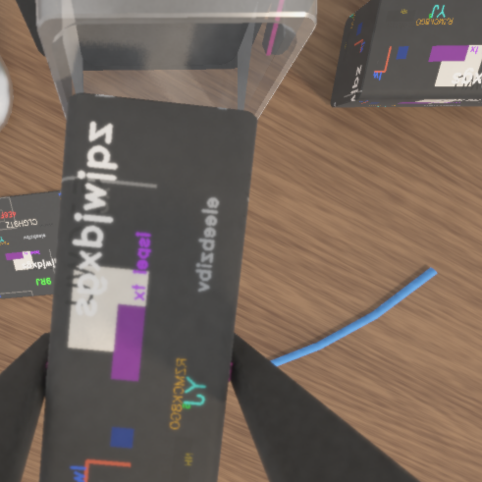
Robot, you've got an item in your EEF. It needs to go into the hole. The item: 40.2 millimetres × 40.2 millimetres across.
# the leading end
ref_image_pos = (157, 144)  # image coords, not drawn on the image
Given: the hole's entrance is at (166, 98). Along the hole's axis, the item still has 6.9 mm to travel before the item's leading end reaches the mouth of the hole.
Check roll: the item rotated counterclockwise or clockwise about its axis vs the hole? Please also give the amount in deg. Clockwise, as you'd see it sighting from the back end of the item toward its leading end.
0°

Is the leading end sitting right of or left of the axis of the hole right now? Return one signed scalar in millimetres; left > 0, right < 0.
2.2

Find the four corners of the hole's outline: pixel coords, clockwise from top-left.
(58, 32), (294, 30), (233, 139), (85, 141)

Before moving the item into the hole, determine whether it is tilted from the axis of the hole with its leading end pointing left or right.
Right

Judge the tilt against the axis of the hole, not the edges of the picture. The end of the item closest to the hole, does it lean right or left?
It leans right.

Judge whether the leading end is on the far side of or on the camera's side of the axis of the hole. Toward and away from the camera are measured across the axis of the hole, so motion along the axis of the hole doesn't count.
Far side

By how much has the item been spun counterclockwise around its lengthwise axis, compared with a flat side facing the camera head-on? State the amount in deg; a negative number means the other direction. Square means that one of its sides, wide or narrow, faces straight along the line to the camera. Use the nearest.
-2

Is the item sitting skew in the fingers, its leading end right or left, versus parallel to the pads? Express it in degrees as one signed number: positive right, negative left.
7

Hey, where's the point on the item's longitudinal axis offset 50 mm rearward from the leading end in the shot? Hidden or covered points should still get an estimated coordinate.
(139, 341)

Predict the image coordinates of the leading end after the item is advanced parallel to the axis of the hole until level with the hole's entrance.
(157, 116)

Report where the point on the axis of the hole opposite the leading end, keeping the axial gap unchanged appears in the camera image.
(166, 130)
